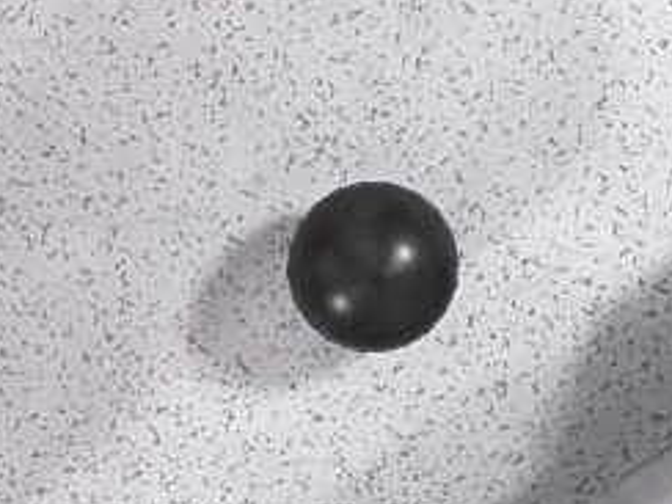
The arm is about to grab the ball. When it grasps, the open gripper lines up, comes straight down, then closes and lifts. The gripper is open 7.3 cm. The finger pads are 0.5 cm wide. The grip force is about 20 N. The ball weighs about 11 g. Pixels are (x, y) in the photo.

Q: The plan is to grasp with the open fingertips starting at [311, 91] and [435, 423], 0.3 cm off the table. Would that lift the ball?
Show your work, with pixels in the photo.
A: Way in: clear.
The fingers overlap it by 3.0 cm from their tips.
Width at the pads: 3.2 cm
Once gripped, the pads press on it head-on.
Weight: about 11 g
Center of mass: [372, 267], 0.1 cm horizontally from the middle of where it's gripped
The pads can hold that.
Answer: Yes.
